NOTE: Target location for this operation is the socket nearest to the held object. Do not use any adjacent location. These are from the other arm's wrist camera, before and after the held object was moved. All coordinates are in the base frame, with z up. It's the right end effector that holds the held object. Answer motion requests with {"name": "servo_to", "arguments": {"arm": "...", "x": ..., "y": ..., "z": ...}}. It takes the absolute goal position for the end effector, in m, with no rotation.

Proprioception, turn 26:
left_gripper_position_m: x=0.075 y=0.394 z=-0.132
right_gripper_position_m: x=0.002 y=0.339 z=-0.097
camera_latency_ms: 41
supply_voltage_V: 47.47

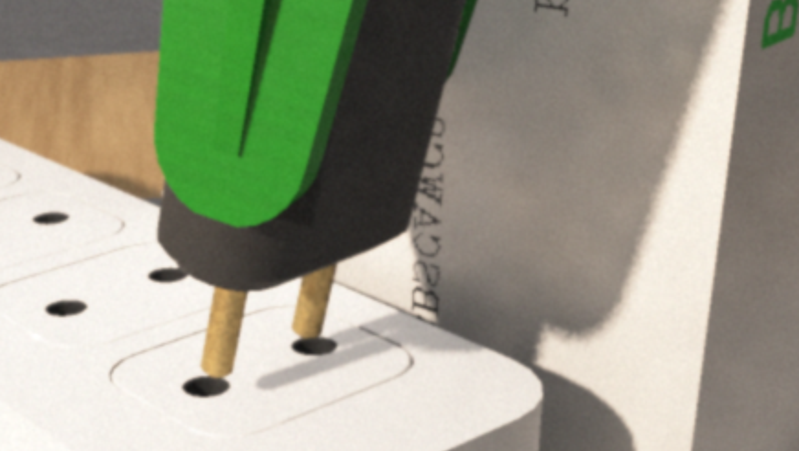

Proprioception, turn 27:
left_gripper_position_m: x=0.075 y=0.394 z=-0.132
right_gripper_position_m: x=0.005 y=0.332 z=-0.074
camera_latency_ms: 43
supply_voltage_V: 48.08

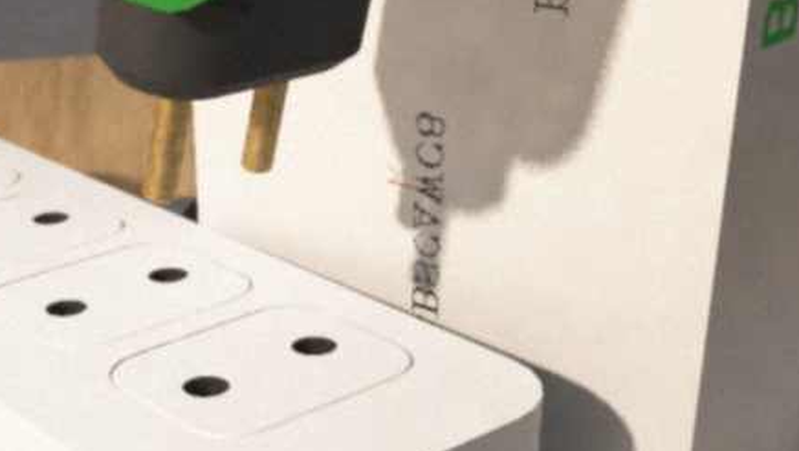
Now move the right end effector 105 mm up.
{"name": "servo_to", "arguments": {"arm": "right", "x": 0.005, "y": 0.332, "z": 0.031}}
